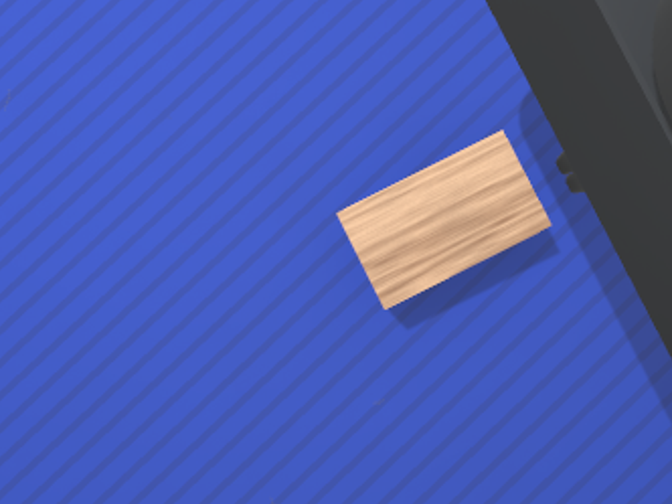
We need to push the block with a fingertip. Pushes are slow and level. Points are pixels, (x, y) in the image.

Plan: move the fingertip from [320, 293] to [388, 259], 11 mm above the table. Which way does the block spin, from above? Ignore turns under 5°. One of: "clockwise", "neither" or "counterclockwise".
neither
